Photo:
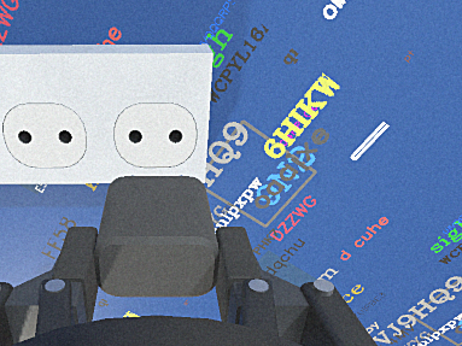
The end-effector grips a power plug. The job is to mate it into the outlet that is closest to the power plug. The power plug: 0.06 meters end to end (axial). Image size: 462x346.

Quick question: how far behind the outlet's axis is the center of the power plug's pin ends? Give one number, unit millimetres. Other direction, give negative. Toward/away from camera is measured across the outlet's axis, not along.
2.7
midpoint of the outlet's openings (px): (155, 136)
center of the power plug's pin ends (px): (156, 179)
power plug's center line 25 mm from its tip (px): (156, 210)
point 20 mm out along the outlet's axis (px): (155, 152)
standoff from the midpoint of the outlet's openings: 42.3 mm
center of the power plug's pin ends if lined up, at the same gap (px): (155, 173)
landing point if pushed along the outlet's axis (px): (156, 142)
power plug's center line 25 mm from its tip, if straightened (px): (156, 210)
